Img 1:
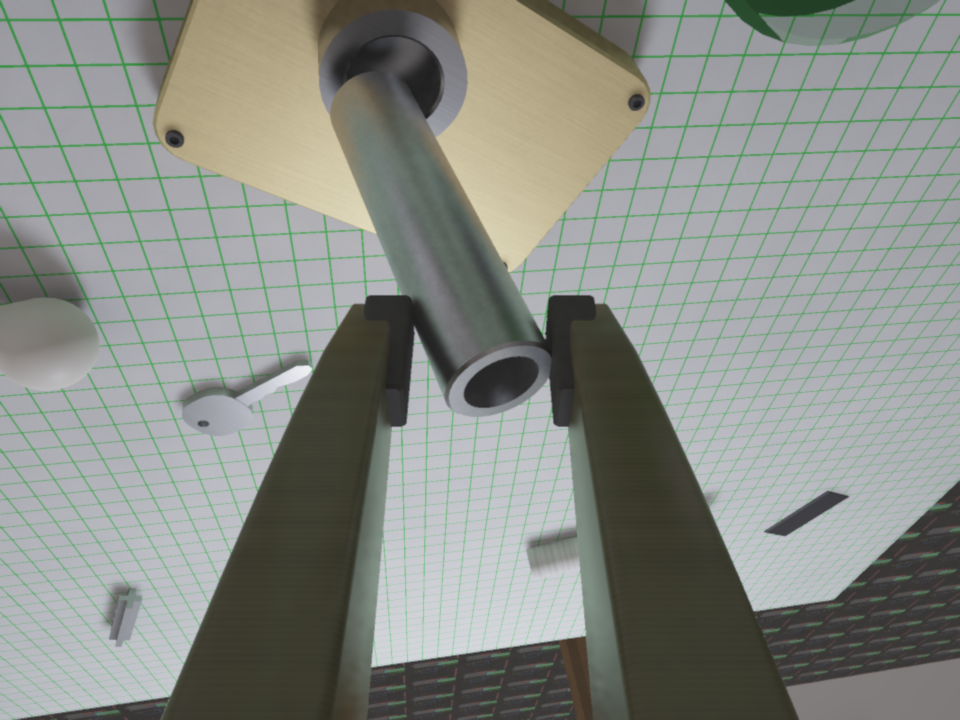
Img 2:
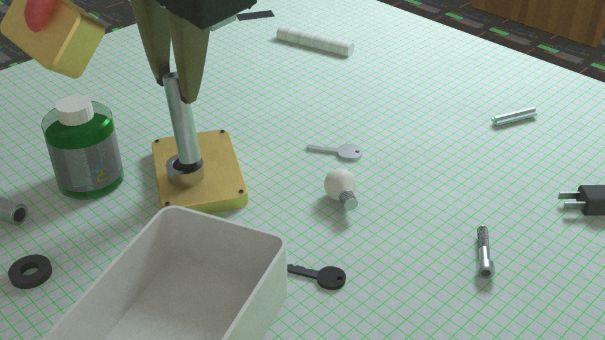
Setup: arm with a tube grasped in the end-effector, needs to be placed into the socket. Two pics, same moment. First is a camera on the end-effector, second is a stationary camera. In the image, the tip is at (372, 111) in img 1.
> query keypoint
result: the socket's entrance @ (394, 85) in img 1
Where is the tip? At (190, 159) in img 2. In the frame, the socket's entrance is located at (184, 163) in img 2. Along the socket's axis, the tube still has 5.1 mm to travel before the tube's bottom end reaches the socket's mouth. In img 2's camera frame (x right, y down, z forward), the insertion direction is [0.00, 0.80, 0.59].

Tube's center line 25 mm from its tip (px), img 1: (409, 188)
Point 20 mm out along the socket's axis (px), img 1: (404, 139)
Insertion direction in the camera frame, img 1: [-0.16, -0.75, 0.64]
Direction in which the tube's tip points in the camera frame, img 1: [-0.35, -0.75, 0.56]
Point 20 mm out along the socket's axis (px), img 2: (181, 142)
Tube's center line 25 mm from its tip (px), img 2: (184, 130)
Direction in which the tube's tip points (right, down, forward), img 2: [0.10, 0.89, 0.44]
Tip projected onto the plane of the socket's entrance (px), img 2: (190, 164)
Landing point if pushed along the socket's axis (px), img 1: (371, 98)
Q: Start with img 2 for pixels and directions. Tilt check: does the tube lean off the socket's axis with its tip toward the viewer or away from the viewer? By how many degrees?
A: 11 degrees toward
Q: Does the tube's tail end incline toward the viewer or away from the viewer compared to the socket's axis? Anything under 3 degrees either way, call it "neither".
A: Away
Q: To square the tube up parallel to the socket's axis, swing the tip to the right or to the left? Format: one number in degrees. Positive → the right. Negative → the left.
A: -4
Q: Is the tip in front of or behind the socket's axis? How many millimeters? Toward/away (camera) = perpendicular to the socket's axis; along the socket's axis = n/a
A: 2.6 mm in front
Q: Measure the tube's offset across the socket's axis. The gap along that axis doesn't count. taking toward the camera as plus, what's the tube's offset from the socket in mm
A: +2.6 mm
